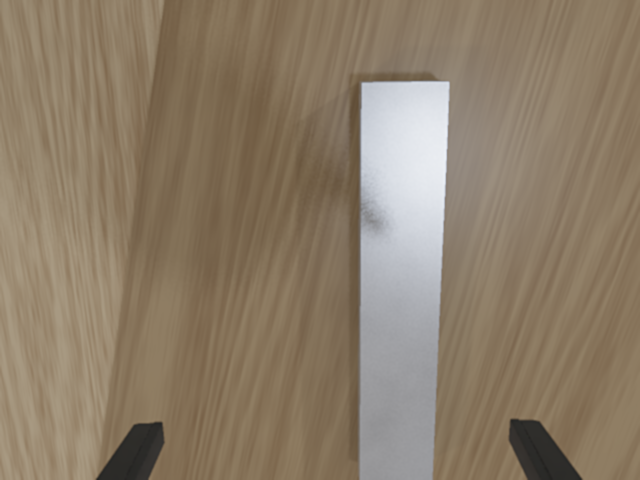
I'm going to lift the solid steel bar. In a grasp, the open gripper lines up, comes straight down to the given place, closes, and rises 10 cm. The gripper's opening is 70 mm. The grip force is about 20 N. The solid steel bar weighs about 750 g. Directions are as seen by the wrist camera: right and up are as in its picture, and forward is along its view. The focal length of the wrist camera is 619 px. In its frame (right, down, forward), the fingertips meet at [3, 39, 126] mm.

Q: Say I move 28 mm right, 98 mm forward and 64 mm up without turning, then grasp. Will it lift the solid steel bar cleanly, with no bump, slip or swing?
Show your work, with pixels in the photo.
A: Open fingertips: [309, 171] and [503, 168]
Their height above the table: 16 mm
Way in: clear.
The fingers overlap it by 4 mm from their tips.
Width at the pads: 29 mm
Once gripped, the pads press on it head-on.
Weight: about 750 g
Center of mass: [397, 296], 51 mm horizontally from the middle of where it's gripped
That's more twist than the pads can resist.
Answer: No
